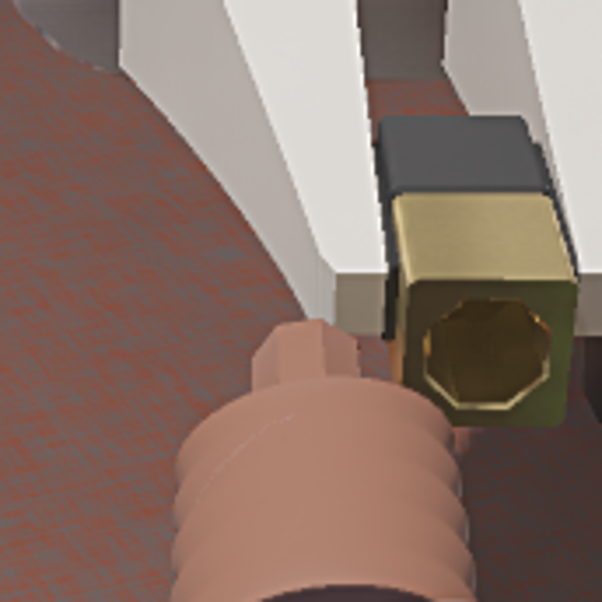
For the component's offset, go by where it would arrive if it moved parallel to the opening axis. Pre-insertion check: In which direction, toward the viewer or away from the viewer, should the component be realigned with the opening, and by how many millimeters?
Away from the viewer, 5.9 mm
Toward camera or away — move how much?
5.9 mm away from the camera.
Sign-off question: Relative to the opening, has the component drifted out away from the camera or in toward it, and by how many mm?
In toward the camera, 5.9 mm
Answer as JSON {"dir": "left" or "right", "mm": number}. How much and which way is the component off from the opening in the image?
{"dir": "left", "mm": 13.8}
